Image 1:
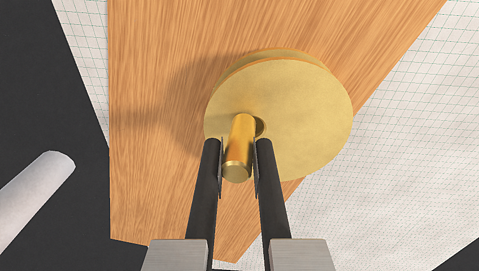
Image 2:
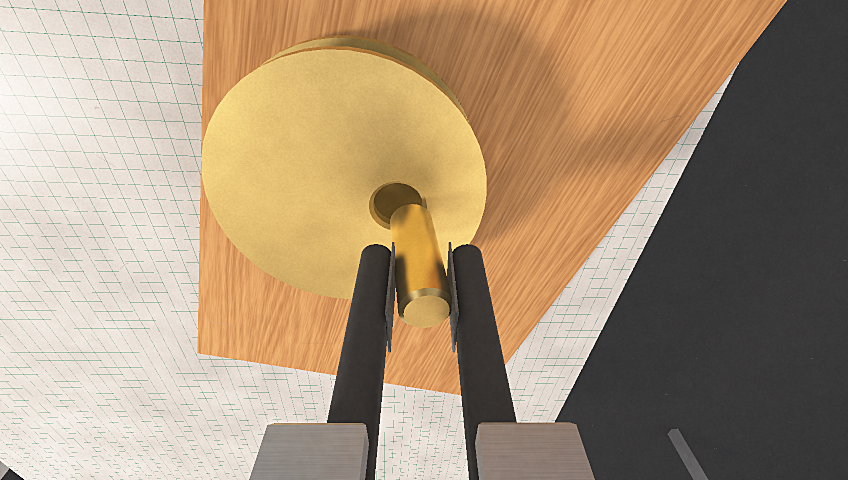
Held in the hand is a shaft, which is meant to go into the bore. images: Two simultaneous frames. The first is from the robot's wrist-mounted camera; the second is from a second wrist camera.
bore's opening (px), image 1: (250, 129)
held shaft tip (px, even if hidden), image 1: (244, 122)
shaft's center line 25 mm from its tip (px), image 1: (241, 139)
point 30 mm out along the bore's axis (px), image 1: (251, 150)
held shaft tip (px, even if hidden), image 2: (410, 220)
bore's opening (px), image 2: (397, 207)
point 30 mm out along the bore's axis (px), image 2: (397, 243)
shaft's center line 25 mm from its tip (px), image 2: (415, 250)
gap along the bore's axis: 0.8 mm
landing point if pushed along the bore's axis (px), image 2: (410, 219)
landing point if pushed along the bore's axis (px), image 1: (244, 122)
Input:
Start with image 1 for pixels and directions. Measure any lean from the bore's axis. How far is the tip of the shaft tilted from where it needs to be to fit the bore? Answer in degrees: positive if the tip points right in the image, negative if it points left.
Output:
+4.2°
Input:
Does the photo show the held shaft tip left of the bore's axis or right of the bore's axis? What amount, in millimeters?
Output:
6.1 mm left
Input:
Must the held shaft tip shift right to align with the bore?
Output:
yes
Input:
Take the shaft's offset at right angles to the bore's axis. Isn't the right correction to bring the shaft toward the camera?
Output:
No
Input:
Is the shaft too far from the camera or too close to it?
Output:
Too close to the camera, by 7.6 mm.
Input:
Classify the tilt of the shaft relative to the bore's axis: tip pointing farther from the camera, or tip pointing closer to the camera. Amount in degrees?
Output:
0.0°
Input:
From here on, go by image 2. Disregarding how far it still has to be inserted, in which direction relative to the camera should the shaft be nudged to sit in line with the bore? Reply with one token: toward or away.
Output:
toward
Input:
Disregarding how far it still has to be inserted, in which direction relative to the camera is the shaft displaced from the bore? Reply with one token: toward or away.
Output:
away
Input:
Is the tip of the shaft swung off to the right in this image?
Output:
No.
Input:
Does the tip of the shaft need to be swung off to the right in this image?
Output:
Yes.
